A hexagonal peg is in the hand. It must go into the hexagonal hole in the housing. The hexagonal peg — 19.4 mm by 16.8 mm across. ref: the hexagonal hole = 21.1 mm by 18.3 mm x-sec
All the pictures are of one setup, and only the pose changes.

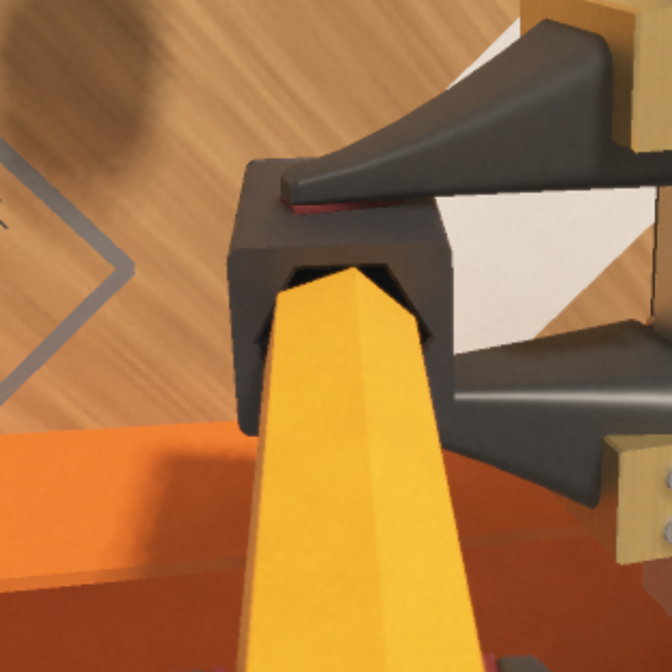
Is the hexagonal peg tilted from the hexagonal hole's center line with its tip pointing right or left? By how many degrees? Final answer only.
0°

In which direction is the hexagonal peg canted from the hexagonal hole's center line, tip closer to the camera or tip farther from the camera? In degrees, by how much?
0°

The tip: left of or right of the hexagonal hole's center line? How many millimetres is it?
0 mm
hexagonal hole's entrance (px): (343, 341)
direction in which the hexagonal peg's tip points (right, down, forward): [-0.06, -0.40, 0.92]

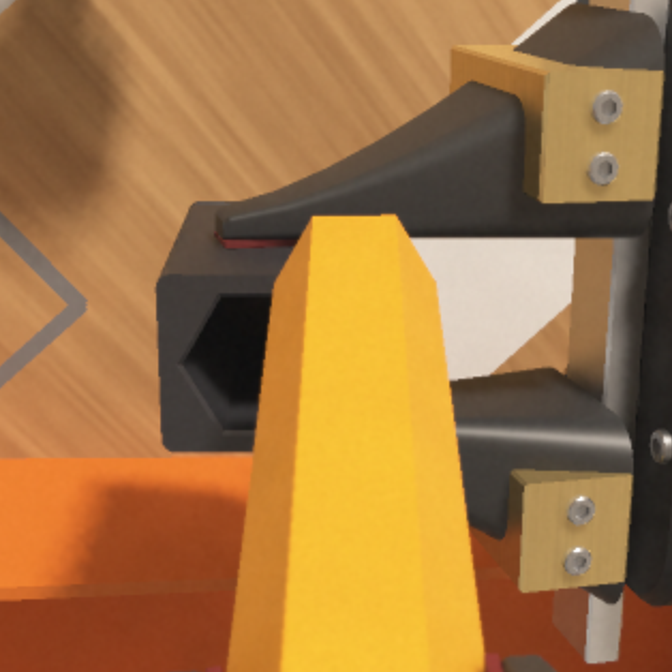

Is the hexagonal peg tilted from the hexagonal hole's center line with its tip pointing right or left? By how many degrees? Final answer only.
right, 1°

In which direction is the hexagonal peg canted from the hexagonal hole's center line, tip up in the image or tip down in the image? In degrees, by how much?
up, 8°

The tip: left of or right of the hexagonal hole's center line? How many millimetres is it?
right, 12 mm
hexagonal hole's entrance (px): (263, 365)
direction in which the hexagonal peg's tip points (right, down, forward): [-0.03, -0.48, 0.87]

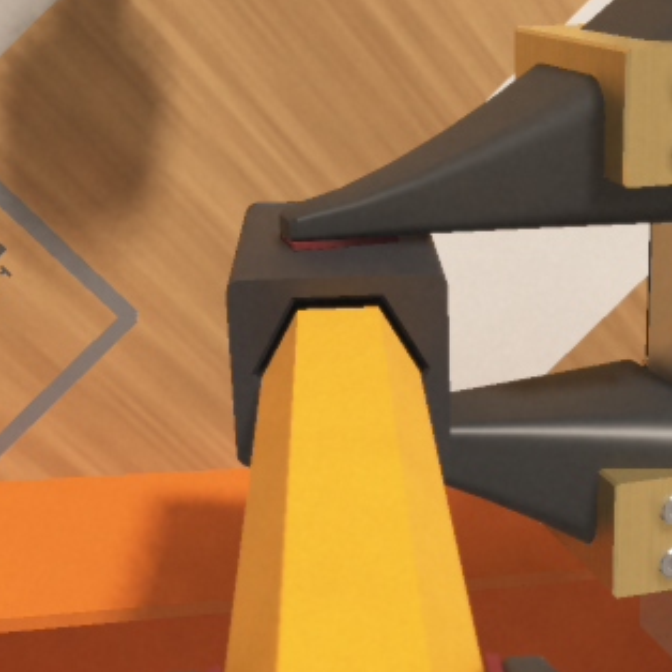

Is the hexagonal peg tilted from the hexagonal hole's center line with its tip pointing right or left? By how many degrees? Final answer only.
0°

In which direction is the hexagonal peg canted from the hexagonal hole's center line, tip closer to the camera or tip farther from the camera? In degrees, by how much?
0°

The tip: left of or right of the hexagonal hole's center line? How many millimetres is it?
0 mm
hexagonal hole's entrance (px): (340, 372)
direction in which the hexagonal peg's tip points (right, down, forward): [-0.06, -0.35, 0.93]

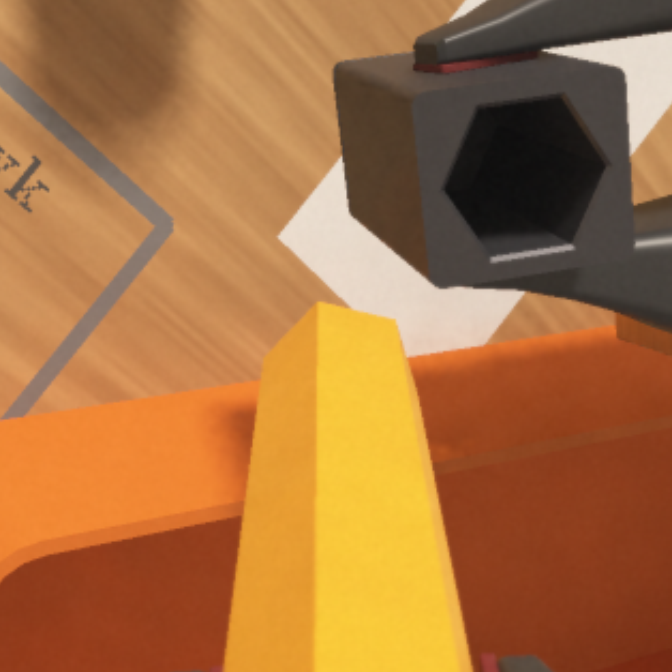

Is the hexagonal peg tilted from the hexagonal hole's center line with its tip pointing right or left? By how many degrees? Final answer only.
right, 10°

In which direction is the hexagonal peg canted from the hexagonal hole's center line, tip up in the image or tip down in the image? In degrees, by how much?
up, 1°

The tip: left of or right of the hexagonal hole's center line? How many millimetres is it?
left, 24 mm
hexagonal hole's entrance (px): (527, 178)
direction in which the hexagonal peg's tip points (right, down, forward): [-0.06, -0.35, 0.93]

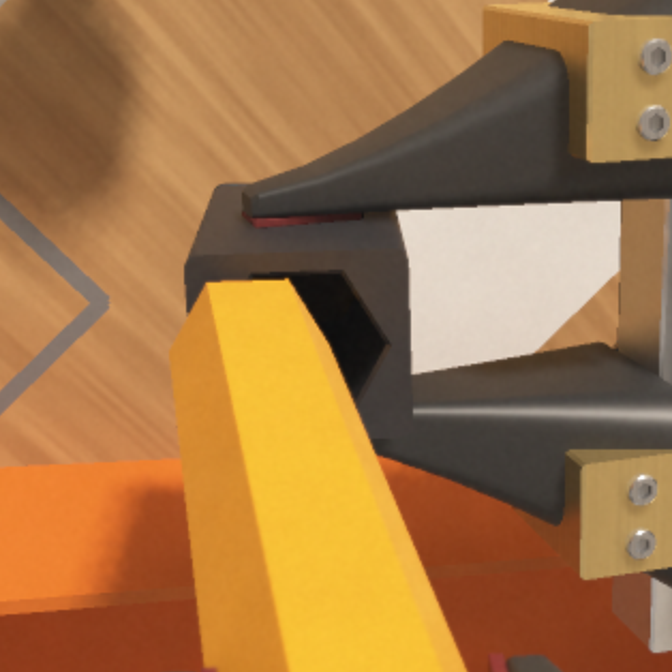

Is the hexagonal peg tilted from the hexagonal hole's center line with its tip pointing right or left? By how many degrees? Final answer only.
left, 8°

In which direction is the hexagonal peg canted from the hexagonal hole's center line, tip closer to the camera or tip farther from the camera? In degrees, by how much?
closer, 2°

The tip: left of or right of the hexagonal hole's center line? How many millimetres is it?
left, 6 mm
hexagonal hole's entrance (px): (300, 349)
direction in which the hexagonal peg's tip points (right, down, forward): [-0.18, -0.39, 0.90]

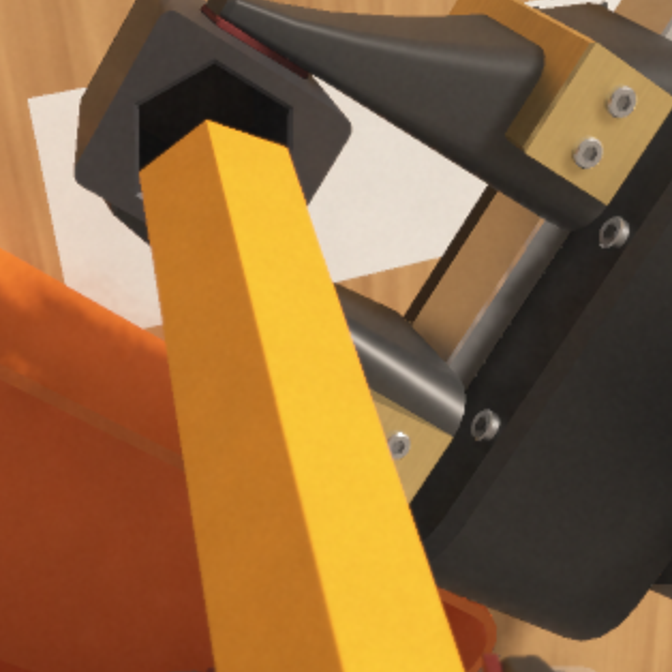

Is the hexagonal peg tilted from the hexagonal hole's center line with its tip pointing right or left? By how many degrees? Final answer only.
left, 2°

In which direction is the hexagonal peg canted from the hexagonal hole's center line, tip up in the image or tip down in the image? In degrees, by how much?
up, 14°

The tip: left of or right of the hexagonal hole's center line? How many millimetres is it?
0 mm
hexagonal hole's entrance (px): (214, 151)
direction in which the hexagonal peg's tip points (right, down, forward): [-0.21, -0.59, 0.78]

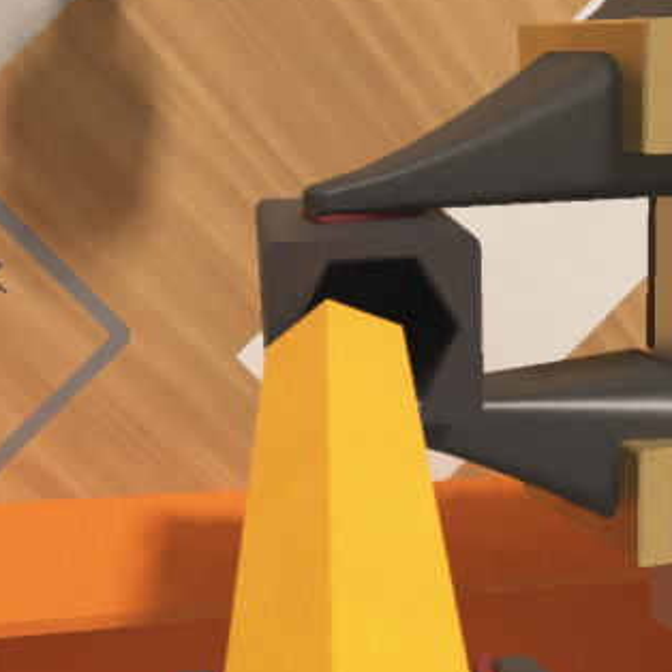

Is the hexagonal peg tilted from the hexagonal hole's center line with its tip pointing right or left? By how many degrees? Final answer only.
right, 3°

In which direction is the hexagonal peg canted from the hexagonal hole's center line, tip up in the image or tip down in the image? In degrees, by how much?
up, 4°

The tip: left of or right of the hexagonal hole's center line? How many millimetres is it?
left, 5 mm
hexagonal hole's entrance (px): (375, 334)
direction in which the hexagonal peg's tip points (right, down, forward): [-0.06, -0.35, 0.93]

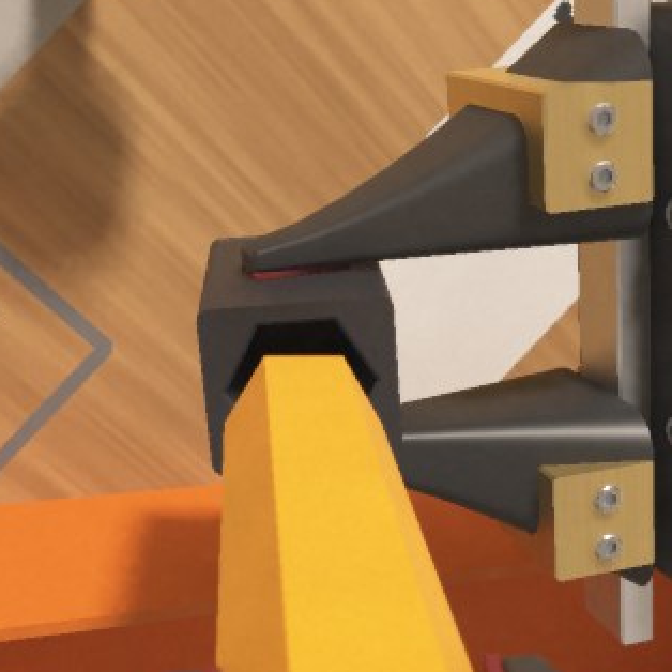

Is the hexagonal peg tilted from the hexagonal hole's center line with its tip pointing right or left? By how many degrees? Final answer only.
left, 1°

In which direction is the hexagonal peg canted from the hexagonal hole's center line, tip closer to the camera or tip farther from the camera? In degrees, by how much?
farther, 3°

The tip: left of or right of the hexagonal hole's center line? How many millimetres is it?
0 mm
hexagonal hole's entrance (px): (301, 387)
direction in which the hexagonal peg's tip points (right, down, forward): [-0.11, -0.28, 0.95]
